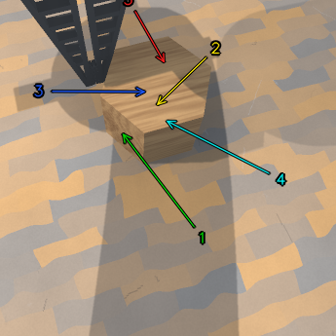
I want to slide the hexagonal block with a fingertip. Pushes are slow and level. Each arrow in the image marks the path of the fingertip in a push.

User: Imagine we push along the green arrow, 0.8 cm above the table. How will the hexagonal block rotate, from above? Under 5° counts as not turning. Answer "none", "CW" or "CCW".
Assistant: CW

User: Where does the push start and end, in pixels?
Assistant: From (194, 226) to (123, 134)
